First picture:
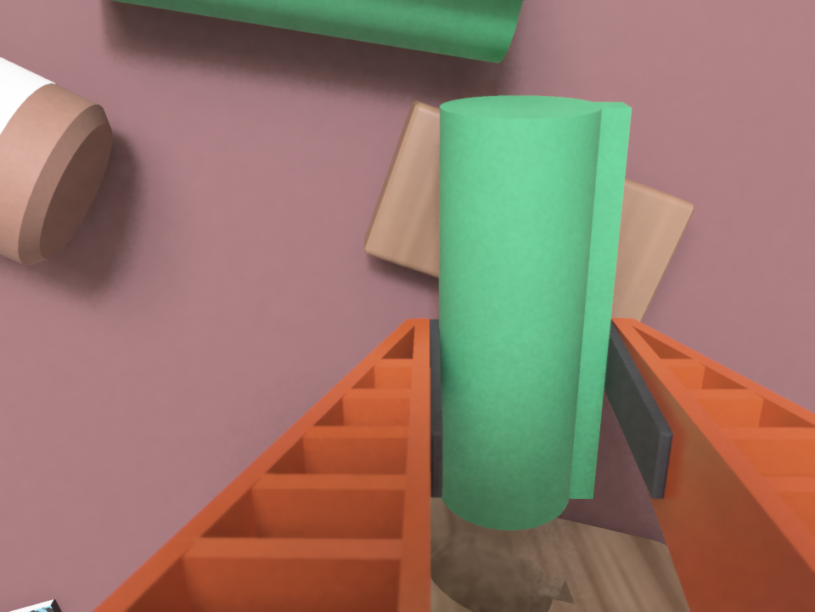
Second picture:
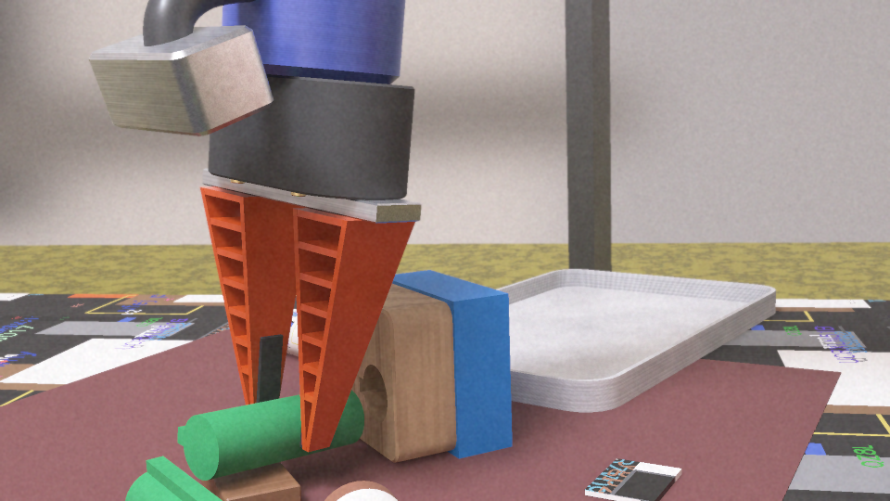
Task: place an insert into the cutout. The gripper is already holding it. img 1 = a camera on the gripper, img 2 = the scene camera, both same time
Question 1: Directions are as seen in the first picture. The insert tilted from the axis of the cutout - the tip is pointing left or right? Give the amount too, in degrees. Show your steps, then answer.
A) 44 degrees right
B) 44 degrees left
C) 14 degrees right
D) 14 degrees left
Tip at (503, 487)
50 mm back along its center line: (516, 191)
If it were straight, that would be at (611, 198)
The difference has a component of 88.2 px left
At about 7.03 px/mm, that's 88.2 / 7.03 = 12.5 mm
Its tail end leans asin(12.5 / 50) = 14° that way, so its tip points right
So: C

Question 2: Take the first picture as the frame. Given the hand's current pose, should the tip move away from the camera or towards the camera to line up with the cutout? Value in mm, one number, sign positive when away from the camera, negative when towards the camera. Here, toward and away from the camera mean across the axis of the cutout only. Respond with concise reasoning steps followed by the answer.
The first picture: tip at (503, 487), cutout at (487, 573)
The second picture: tip at (345, 415), cutout at (374, 393)
Let g be the gap along the axis, d the offset away from the first picture's camera, and s the offset to the right in the first picture
s ≈ -2.5 mm
In the first picture it looks 13.5 mm out along the axis: 0.84 g + 0.54 d + 0.01 s = 13.5
In the second picture it looks 5.9 mm across the axis (down is positive): 0.77 d - 0.63 s = 5.9
Solving: g = 12.5 mm, d = 5.6 mm
So: -5.6

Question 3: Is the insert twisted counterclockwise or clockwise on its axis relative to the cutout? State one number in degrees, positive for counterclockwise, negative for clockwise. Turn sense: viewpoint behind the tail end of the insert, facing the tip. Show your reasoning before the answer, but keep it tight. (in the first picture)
Across its tip, its midline runs from (428, 487) to (579, 488)
Matched to the cutout, that would run from (428, 490) to (577, 485)
So it's rolled about 4° clockwise
So: -4

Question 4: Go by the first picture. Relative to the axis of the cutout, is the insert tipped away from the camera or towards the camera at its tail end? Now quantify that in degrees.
towards, 11 degrees
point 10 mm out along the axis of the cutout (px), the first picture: (507, 521)
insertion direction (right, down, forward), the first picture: [-0.28, 0.92, 0.28]
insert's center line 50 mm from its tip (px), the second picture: (230, 440)
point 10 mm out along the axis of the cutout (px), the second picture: (350, 398)
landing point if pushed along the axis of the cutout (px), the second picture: (376, 409)
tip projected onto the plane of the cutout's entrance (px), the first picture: (480, 550)

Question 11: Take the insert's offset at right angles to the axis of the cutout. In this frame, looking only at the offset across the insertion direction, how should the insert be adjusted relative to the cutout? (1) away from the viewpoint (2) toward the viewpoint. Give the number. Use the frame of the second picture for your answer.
2

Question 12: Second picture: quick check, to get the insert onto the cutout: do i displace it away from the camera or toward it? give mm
toward the camera, 1.6 mm
